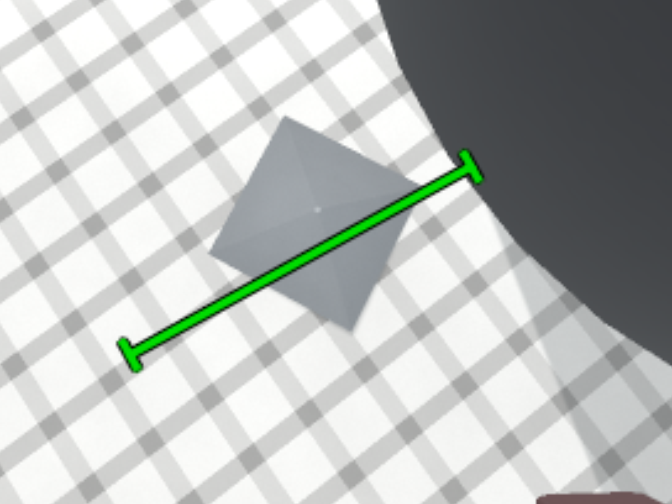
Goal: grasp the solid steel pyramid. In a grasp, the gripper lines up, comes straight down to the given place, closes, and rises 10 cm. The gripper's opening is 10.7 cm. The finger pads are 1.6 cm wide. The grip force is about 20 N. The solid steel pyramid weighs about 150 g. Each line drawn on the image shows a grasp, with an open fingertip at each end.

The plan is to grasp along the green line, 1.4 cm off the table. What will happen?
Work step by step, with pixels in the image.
Open fingertips: (129, 354) and (471, 166)
Way in: clear.
The fingers overlap it by 1.2 cm from their tips.
They meet a corner or a slope.
That's too steep for friction to hold.
Answer: It slips out of the fingers as they lift.
